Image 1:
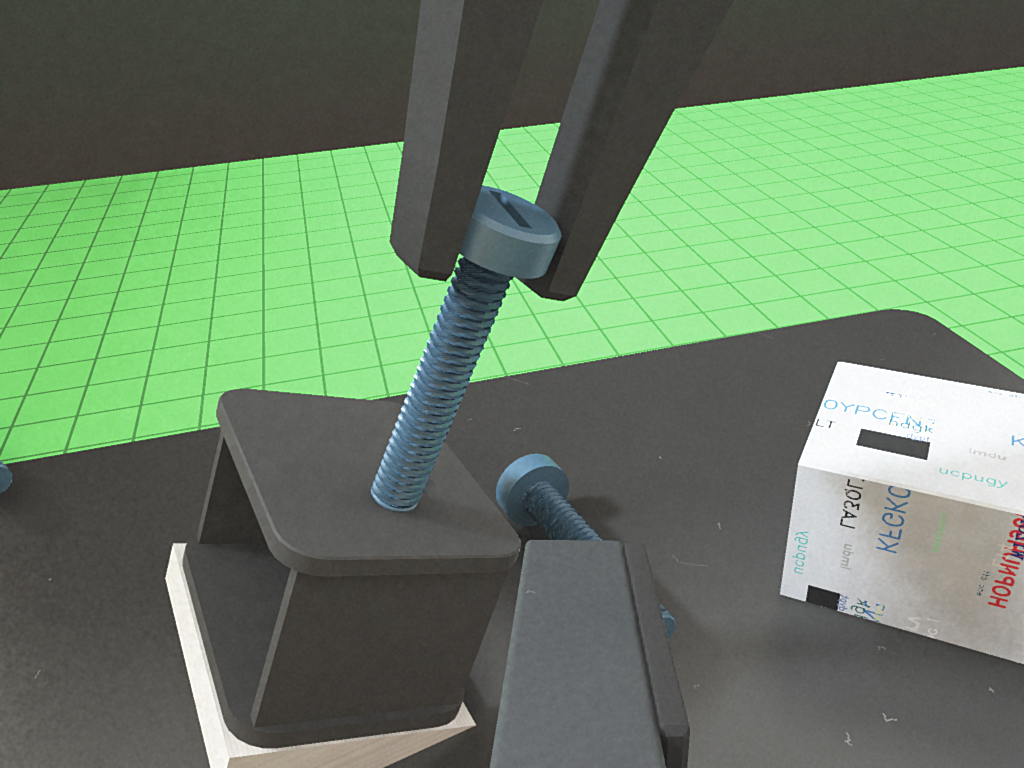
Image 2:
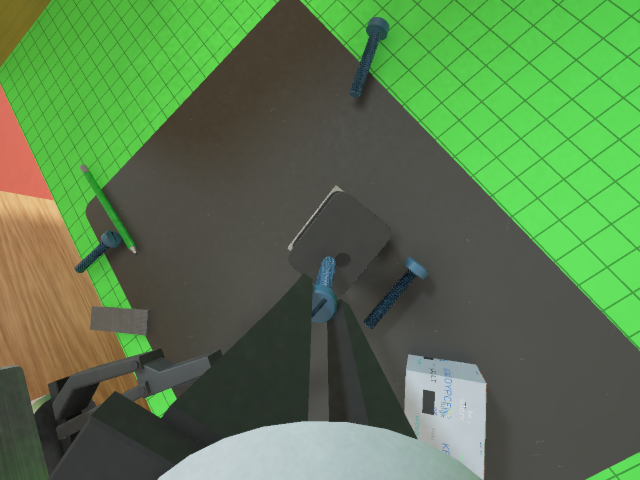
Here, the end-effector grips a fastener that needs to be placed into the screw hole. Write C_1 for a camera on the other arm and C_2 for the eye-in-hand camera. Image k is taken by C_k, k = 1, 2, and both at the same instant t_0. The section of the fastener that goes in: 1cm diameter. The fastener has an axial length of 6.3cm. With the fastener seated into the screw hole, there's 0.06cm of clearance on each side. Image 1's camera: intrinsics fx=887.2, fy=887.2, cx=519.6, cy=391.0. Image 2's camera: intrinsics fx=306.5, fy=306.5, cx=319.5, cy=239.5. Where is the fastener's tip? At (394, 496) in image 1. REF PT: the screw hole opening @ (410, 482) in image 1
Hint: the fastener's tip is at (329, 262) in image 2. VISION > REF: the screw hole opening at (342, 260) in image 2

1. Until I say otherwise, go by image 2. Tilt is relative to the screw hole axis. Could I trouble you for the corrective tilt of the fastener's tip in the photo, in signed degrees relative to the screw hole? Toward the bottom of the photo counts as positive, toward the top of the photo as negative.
+7°

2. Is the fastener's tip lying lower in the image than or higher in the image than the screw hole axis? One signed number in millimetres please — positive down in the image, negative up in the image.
+2

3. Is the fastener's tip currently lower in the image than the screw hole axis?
Yes

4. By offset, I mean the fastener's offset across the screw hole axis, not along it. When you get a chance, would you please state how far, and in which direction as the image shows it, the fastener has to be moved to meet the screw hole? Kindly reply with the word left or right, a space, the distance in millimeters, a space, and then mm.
right 10 mm

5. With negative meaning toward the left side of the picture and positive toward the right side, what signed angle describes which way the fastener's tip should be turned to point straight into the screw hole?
-7°

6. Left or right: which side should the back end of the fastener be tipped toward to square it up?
Right
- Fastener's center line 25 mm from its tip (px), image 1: (435, 395)
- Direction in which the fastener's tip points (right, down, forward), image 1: [-0.37, 0.80, 0.47]
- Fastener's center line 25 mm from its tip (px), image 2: (325, 277)
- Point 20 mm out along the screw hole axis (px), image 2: (345, 267)
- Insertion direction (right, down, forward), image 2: [-0.01, -0.18, 0.98]
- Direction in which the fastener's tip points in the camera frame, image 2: [0.12, -0.29, 0.95]
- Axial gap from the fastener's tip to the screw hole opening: 1 mm
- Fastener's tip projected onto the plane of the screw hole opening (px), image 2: (328, 262)
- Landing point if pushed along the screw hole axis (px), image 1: (393, 500)

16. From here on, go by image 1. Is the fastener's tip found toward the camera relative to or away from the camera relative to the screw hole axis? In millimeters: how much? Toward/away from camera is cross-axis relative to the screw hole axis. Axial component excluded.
10 mm toward

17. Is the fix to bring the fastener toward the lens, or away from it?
Away from the lens, 10 mm.

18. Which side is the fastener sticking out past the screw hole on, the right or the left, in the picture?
left

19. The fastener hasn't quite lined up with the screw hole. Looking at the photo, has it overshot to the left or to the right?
It has overshot to the left.
